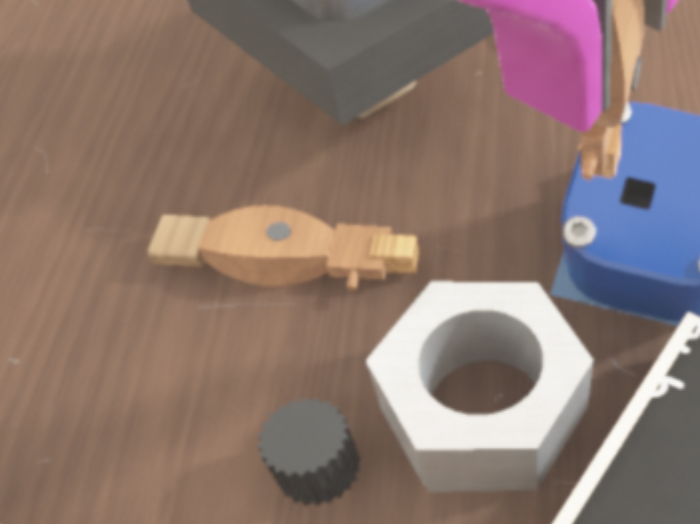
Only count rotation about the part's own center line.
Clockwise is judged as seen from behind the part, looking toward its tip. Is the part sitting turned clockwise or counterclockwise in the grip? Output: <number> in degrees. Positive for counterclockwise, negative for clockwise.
17.4
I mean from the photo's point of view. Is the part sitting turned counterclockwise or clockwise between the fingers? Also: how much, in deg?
17.4° counterclockwise
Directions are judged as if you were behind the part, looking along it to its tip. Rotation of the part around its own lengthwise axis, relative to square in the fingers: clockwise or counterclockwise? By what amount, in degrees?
17.4° counterclockwise
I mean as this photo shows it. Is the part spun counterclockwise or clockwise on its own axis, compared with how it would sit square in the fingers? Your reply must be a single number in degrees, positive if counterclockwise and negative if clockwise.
17.4
